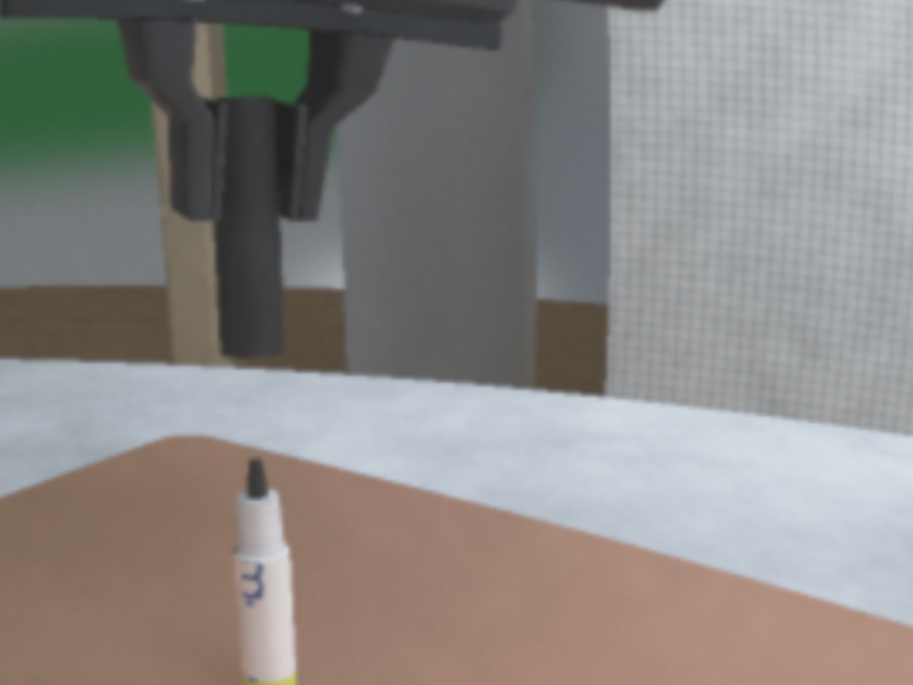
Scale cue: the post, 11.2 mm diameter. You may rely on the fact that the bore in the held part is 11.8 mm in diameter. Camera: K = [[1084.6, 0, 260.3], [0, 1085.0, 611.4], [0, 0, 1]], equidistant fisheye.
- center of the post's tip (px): [255, 459]
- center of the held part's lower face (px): [252, 353]
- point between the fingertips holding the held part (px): [243, 214]
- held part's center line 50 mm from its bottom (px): [242, 133]
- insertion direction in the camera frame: [0.06, 0.89, 0.45]
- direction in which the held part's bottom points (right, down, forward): [0.04, 0.92, 0.39]
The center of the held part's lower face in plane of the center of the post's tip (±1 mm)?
no
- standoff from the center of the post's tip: 27 mm
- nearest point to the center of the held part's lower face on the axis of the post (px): [247, 348]
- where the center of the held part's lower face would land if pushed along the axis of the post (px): [259, 466]
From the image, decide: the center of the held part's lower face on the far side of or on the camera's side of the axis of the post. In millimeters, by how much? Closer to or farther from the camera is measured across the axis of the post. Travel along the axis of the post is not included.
Hard to tell from this view: somewhere between 13 mm to the camera's side and 2 mm to the camera's side. A closer look or another angle would help.
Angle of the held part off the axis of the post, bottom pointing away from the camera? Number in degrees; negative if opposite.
-4.1
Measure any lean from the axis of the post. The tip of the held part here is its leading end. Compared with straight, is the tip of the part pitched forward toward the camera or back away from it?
The tip is pitched forward toward the camera.
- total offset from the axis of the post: 5 mm
